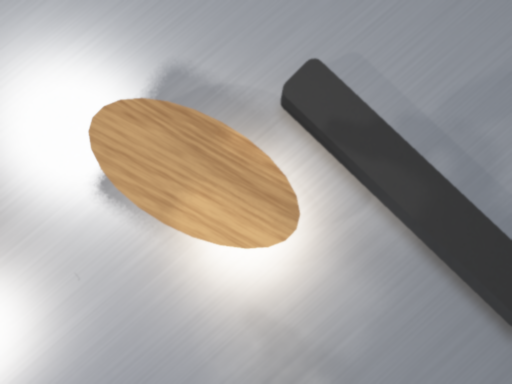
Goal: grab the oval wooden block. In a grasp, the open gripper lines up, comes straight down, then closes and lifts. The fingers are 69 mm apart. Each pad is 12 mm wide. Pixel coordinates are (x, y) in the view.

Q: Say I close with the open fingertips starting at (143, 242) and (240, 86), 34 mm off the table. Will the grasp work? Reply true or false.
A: false
